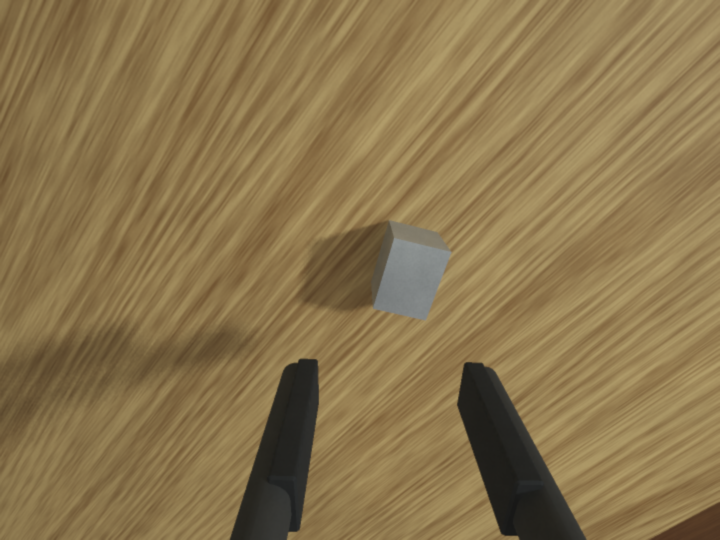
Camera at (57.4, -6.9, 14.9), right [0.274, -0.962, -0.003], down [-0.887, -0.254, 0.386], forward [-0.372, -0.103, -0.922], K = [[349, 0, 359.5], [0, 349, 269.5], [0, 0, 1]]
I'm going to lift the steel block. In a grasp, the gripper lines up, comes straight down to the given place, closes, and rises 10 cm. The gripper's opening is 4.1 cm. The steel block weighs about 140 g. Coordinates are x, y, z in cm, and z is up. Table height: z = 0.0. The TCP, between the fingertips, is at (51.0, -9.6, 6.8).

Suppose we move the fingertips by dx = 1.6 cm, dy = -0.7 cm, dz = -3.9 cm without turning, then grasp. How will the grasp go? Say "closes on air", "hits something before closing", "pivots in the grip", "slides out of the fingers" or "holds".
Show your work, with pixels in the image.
Open fingertips: (359, 283) and (467, 285)
Their height above the table: 3.0 cm
Way in: clear.
Between the pads: nothing. They close 0.3 cm short of it.
Answer: closes on air
